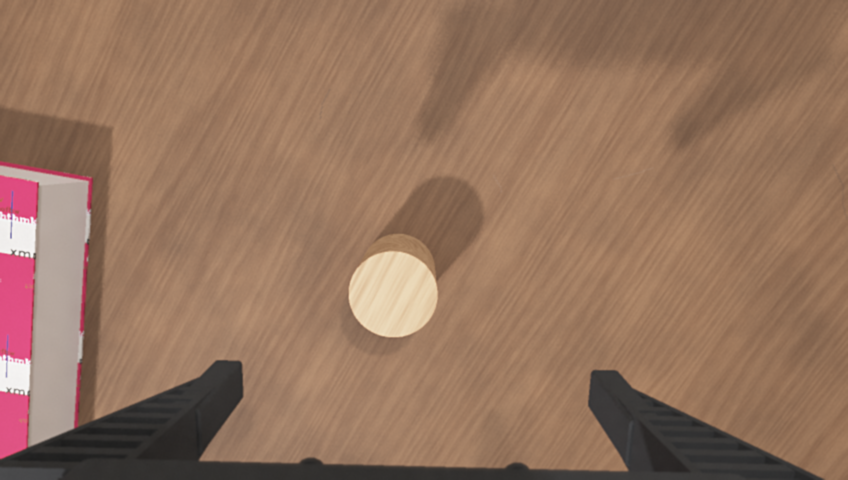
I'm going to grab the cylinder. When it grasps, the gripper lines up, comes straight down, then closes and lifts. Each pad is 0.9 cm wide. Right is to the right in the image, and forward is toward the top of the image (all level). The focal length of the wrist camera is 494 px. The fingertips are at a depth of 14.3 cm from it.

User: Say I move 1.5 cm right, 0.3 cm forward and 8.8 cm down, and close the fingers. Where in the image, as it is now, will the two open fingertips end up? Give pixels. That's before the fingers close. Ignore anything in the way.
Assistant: [344, 287] and [559, 293]

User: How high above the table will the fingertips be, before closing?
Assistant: 2.5 cm

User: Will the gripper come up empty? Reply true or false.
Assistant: false
